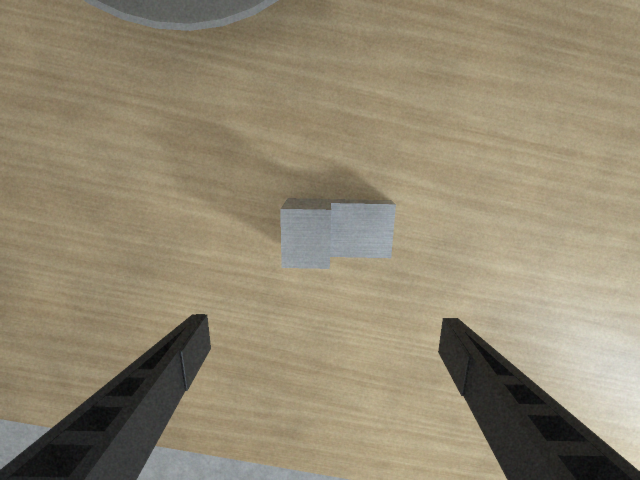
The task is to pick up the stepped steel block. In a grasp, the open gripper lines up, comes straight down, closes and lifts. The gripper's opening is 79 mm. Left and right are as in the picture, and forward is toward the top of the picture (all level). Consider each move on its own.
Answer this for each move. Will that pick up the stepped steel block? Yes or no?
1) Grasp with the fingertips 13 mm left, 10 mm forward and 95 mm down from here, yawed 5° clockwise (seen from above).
Yes
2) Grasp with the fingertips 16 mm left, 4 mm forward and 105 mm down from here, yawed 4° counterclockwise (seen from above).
Yes
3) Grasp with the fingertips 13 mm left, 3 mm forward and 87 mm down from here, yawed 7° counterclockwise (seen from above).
No
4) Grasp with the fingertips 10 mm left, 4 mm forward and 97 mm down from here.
Yes
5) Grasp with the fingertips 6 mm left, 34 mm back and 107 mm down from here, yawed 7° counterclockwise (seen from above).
No
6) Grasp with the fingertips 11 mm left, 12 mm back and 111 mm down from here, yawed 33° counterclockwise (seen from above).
No
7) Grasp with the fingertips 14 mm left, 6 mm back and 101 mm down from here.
Yes
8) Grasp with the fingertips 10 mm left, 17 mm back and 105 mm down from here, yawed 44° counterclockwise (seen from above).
No
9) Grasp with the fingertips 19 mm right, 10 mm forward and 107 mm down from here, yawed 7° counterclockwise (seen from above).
No
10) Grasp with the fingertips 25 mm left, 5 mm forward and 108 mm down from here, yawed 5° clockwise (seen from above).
Yes
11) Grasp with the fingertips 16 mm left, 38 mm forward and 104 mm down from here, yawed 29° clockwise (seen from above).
No
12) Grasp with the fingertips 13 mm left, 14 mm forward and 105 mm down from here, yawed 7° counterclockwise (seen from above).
Yes
